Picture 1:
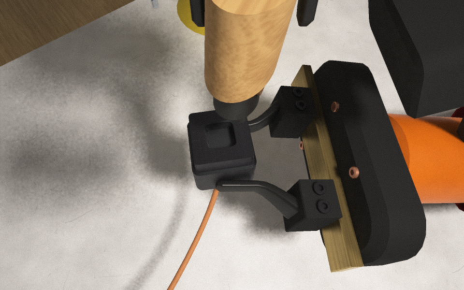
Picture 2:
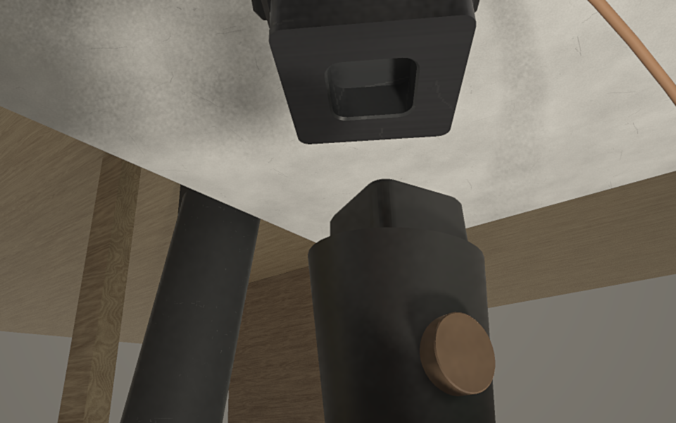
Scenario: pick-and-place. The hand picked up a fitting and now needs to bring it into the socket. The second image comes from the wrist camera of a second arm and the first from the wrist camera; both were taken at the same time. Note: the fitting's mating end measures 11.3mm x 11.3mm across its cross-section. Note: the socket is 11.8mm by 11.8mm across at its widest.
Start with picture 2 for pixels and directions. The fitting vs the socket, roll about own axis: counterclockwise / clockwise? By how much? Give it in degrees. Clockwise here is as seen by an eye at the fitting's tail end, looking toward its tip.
Clockwise, 33°

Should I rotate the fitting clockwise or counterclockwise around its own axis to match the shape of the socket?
Counterclockwise

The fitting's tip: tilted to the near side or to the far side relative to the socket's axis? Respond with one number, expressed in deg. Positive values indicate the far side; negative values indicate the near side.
4

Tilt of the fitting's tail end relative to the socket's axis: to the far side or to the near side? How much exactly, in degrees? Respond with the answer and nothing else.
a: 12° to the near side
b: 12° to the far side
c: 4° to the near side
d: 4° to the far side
c

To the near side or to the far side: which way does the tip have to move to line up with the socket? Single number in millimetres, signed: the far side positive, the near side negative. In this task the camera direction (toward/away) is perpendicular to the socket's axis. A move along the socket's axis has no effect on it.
5

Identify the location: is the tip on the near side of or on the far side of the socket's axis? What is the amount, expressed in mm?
Near side, 5 mm

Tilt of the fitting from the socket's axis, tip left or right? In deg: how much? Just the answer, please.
0°
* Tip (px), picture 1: (234,107)
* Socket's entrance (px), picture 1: (220,134)
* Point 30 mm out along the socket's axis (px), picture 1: (218,89)
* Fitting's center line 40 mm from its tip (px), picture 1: (250,10)
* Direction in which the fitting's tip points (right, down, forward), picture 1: [-0.09, 0.46, 0.88]
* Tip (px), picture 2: (393,211)
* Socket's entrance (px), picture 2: (372,92)
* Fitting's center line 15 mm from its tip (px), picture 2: (405,353)
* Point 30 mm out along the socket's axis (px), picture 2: (385,308)
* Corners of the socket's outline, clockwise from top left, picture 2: (325,65), (418,58), (412,114), (334,120)
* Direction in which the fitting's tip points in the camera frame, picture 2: [-0.02, -0.88, 0.48]
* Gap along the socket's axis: 21 mm
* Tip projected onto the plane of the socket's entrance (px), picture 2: (382,64)
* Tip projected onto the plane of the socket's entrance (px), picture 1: (233,135)

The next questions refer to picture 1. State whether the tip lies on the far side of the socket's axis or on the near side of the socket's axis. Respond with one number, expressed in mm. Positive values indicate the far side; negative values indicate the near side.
-1
